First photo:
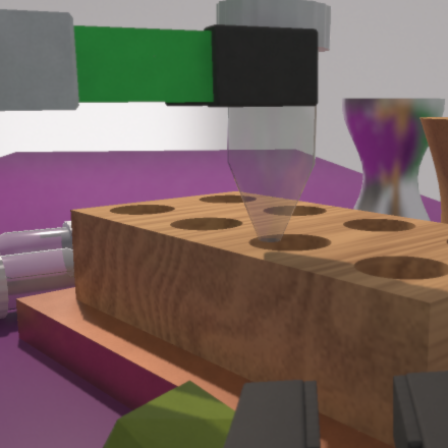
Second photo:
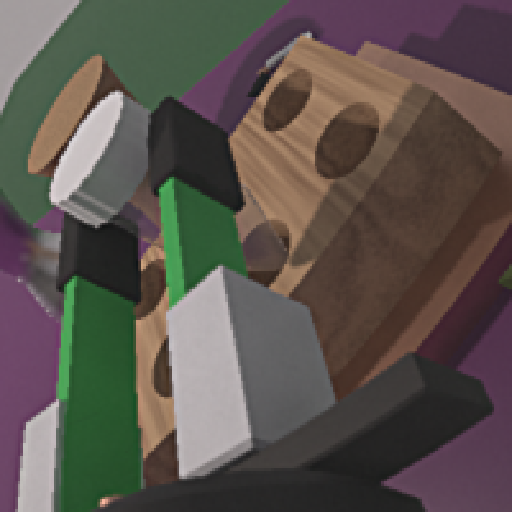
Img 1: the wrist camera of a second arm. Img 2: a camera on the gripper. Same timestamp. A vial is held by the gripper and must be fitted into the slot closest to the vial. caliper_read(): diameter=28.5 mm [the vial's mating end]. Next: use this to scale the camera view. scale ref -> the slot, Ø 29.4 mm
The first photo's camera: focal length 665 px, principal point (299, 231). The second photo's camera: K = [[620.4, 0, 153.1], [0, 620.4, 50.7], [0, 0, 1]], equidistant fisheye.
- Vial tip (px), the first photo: (269, 240)
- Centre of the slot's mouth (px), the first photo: (290, 242)
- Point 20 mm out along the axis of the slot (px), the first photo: (290, 185)
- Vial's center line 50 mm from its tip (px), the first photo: (272, 85)
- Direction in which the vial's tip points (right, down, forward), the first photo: [-0.03, 0.98, 0.18]
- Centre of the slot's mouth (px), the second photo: (260, 257)
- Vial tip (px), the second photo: (281, 260)
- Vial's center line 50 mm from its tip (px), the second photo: (155, 188)
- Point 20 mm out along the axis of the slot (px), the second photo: (216, 234)
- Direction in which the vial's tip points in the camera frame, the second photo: [0.80, 0.54, 0.26]
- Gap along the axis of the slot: 4 mm
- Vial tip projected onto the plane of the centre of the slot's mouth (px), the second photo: (289, 264)
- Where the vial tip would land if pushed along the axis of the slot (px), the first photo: (269, 251)
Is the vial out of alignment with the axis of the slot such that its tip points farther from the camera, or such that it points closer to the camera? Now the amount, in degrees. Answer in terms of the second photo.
Closer, 1°
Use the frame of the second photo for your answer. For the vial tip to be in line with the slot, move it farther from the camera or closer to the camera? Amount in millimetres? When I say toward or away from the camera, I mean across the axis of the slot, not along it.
Farther, 17 mm
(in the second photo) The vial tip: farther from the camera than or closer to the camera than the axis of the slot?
Closer
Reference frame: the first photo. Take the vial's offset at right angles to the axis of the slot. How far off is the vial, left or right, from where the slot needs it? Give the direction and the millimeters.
7 mm left
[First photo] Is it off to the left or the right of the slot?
left
